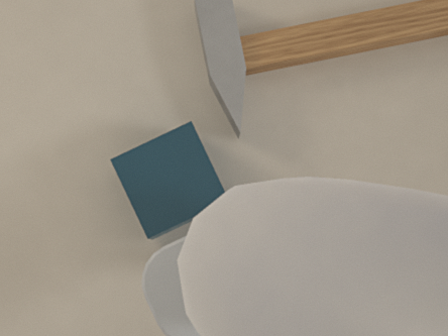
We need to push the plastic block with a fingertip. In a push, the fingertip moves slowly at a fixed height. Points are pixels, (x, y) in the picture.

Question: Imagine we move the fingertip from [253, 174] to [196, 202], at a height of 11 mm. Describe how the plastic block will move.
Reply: It slides, and turns clockwise by about 20° (seen from above).
